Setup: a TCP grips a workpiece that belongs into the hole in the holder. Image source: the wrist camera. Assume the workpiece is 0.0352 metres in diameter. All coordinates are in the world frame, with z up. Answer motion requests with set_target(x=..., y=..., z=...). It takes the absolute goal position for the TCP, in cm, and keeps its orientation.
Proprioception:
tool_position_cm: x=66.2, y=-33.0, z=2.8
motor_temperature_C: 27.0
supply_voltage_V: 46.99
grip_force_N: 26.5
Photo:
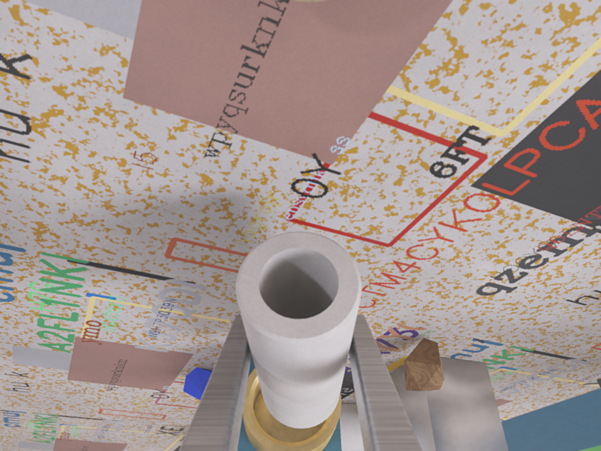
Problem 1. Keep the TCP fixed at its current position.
set_target(x=66.2, y=-33.0, z=2.8)
